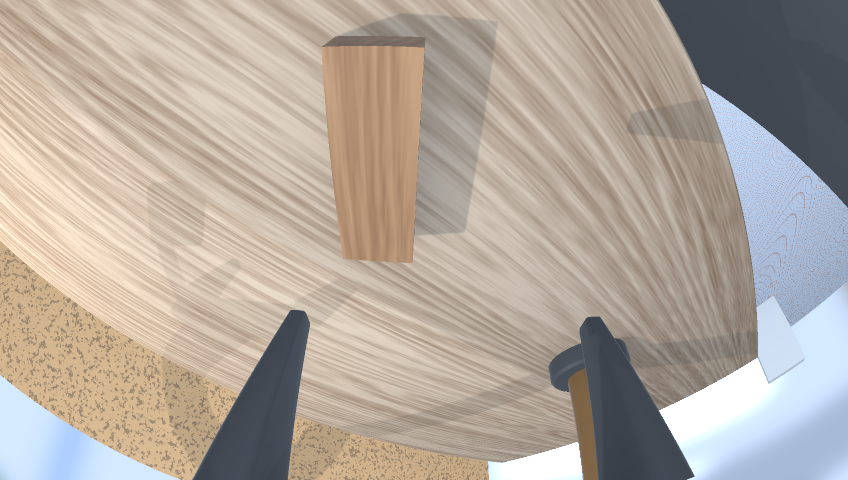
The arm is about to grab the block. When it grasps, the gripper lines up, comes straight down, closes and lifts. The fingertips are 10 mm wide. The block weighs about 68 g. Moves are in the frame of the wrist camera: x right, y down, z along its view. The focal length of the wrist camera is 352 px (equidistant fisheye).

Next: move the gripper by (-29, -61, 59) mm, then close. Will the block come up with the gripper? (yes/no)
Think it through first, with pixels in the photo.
Open fingertips: (291, 170) and (474, 173)
Their height above the table: 16 mm
Way in: clear.
The fingers overlap it by 7 mm from their tips.
Width at the pads: 40 mm
Once gripped, the pads press on it head-on.
Weight: about 68 g
Center of mass: (376, 160), 3 mm horizontally from the middle of where it's gripped
The pads can hold that.
Answer: yes

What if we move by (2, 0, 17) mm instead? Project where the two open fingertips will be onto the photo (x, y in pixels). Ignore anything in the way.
(328, 308) and (570, 313)

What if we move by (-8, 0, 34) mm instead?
(314, 300) and (531, 306)

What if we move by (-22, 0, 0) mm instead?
(248, 313) and (521, 327)

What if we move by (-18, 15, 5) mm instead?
(269, 352) and (527, 363)

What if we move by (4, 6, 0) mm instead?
(318, 335) and (590, 339)

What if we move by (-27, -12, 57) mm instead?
(292, 266) and (479, 274)

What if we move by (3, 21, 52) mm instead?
(349, 337) and (539, 340)

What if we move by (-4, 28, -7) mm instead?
(295, 400) and (570, 406)
